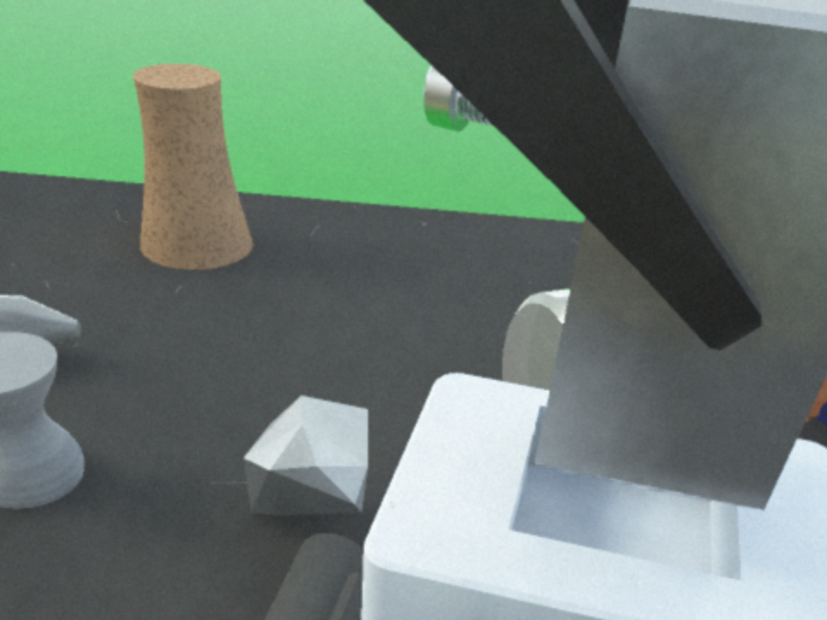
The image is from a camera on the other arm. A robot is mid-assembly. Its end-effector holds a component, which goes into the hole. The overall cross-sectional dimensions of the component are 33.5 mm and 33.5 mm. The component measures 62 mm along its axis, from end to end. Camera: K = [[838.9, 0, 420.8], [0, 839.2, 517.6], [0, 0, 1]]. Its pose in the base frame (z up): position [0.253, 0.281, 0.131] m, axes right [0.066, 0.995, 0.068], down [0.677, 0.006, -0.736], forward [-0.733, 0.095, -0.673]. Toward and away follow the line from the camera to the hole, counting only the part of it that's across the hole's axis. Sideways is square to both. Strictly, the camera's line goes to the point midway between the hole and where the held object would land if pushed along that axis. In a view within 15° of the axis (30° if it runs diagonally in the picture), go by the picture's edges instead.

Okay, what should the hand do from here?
It's lined up and straight, so push it straight in.
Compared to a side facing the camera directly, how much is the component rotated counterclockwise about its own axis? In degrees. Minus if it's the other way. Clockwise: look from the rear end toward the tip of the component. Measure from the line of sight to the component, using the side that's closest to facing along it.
7.1
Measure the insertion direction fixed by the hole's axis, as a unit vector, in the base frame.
[0.00, 0.00, -1.00]
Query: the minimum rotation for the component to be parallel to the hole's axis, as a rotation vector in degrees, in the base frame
[0, 0, 0]
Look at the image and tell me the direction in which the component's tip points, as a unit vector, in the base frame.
[0.00, 0.00, -1.00]
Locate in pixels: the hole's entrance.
[629, 483]
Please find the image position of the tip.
[650, 427]
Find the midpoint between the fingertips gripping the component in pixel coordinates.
[736, 269]
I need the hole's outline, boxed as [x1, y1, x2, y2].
[508, 405, 741, 580]
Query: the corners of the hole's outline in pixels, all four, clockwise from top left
[539, 405], [734, 443], [741, 580], [508, 529]
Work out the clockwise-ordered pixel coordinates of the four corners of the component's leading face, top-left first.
[566, 360], [744, 394], [752, 509], [542, 465]
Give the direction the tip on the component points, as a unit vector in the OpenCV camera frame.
[-0.07, 0.73, 0.67]
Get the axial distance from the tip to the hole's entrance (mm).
12.0 mm
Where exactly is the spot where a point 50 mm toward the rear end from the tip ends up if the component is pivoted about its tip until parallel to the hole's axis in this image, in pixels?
[754, 95]
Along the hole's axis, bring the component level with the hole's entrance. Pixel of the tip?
[632, 484]
